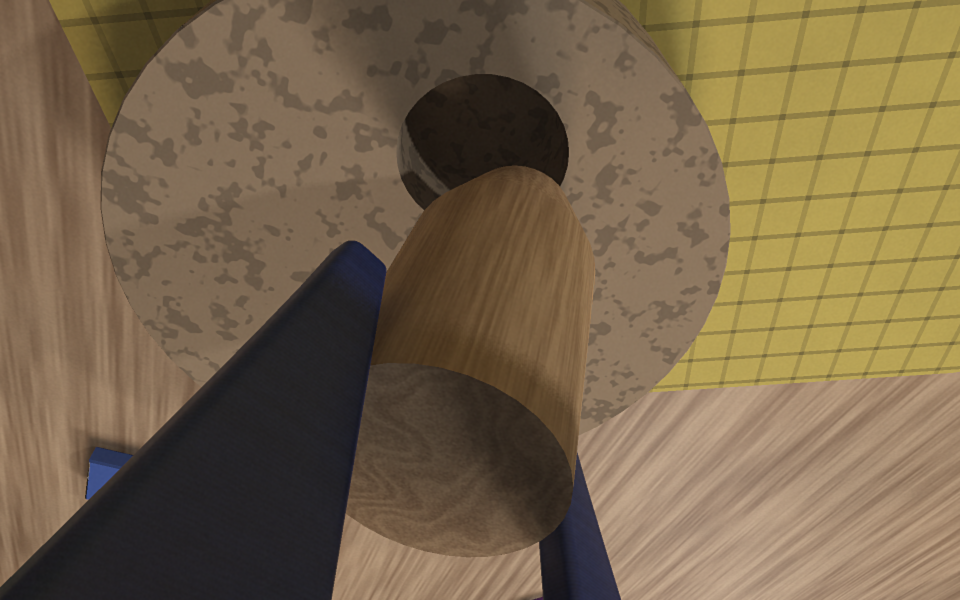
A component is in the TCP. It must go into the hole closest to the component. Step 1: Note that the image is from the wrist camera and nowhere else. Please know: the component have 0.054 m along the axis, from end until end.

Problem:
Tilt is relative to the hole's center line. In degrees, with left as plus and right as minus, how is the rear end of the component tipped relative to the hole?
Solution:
+12°

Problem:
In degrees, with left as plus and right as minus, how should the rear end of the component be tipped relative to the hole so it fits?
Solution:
-12°

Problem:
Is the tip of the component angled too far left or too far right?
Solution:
Too far right

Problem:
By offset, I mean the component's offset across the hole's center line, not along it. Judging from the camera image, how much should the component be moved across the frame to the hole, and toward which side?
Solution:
5.0 mm toward the left

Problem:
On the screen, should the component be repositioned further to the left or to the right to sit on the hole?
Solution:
It should be repositioned further to the left.

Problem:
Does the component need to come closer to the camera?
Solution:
Yes.

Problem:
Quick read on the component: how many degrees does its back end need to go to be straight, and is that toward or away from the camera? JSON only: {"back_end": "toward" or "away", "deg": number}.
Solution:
{"back_end": "away", "deg": 6}

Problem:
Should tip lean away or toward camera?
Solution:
toward
